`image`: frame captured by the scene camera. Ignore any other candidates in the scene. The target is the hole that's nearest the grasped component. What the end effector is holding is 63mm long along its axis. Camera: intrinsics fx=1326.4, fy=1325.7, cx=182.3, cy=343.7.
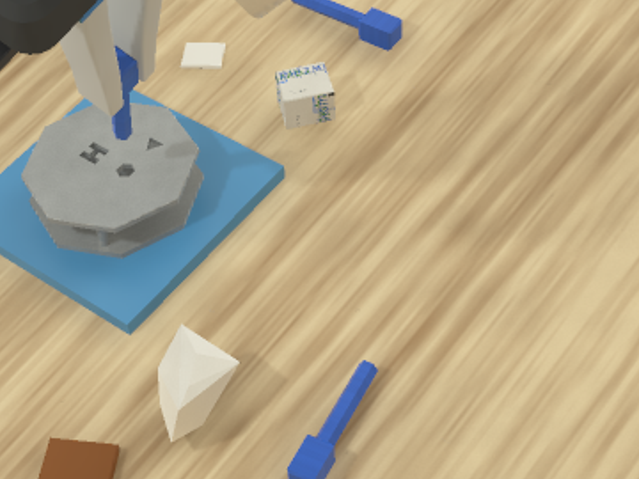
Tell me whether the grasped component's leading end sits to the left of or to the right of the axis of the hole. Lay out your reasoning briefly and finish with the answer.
Lower end at [122, 132], hole at [125, 170]
Gap along the axis ≈ 26.9 mm
Pushed straight in, it lands at [132, 173]
Its miss has a component of 5.7 px to the right
Scale that way ≈ 2.17 px/mm
Offset = 5.7 / 2.17 = 2.6 mm
Answer: Right

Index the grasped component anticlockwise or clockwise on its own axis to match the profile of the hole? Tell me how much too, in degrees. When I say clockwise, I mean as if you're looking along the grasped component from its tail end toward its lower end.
Hard to tell from this view: somewhere between 23 degrees clockwise and 8 degrees anticlockwise. A closer look or another angle would help.

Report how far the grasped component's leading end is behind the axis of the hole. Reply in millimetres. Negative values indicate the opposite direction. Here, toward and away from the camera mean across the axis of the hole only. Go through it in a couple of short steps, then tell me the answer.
Lower end at [122, 132], hole at [125, 170]
Gap along the axis ≈ 26.9 mm
Pushed straight in, it lands at [132, 173]
Its miss has a component of 4.9 px toward the viewer
Scale that way ≈ 1.56 px/mm
Offset = 4.9 / 1.56 = 3.1 mm
Answer: -3.1

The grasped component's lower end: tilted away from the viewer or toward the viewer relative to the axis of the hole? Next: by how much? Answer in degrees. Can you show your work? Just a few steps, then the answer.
Lower end at [122, 132]
20 mm back along its center line: [120, 111]
If it were straight, that would be at [114, 99]
The difference has a component of 11.0 px toward the viewer
At about 1.6 px/mm, that's 11.0 / 1.6 = 6.9 mm
Its tail end leans asin(6.9 / 20) = 20° that way, so its lower end points away from the viewer
Answer: 20 degrees away
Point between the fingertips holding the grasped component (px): [116, 80]
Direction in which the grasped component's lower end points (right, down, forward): [0.00, 0.29, 0.96]
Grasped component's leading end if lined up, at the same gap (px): [115, 128]
